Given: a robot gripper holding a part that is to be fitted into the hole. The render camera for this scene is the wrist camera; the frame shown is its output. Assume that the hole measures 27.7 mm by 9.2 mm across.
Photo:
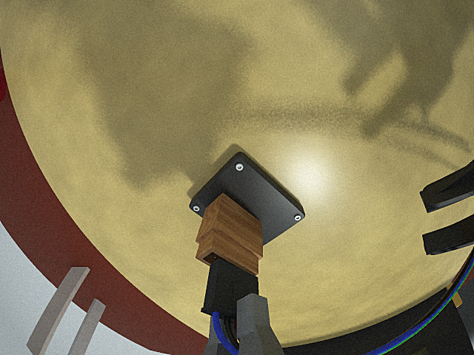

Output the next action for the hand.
Tilt the part's tail end 2.1° farther from the camera, pivoting on its leading end. Twist it 3.4° clockwise, as seen from its tail end. Move the part 0.42 cm left and 0.24 cm closer to the camera. Then guide it straight in.
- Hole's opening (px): (227, 267)
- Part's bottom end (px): (234, 271)
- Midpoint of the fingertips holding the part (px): (236, 307)
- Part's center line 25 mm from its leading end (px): (232, 311)
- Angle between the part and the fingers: 2.1°
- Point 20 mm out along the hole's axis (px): (223, 299)
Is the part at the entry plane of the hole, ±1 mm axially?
Yes
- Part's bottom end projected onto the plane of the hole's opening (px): (234, 270)
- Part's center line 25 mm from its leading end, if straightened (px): (230, 311)
